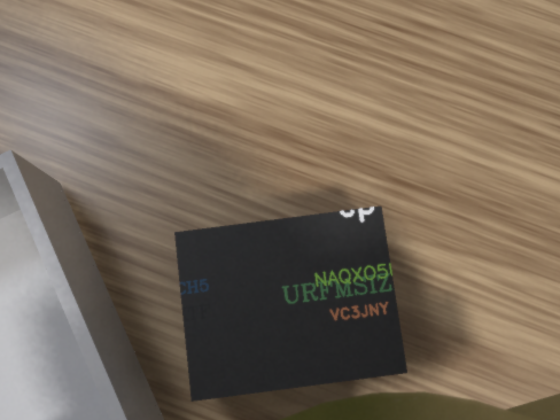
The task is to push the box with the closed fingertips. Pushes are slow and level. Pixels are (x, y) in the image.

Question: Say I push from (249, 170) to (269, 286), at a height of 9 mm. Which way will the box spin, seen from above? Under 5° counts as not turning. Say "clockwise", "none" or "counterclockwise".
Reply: counterclockwise
